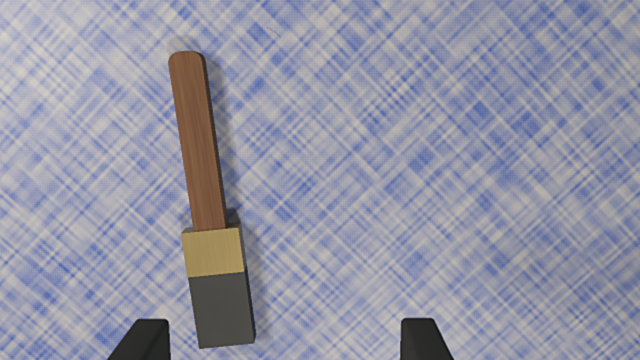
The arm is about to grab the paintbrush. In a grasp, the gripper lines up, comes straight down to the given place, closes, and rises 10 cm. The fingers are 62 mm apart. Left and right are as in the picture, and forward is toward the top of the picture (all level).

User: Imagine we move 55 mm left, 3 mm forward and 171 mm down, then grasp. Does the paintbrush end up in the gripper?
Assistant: Yes.

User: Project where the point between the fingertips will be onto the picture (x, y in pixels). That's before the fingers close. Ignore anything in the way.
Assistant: (206, 199)

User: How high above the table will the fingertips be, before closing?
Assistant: 2 mm

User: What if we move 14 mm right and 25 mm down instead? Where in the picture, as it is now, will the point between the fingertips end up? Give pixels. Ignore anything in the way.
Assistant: (333, 307)

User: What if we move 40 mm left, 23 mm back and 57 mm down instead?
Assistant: (189, 331)

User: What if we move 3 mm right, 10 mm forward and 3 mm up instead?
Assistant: (294, 313)

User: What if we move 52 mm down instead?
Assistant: (293, 275)

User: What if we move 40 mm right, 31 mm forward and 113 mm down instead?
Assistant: (382, 165)

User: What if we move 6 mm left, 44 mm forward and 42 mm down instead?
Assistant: (271, 159)
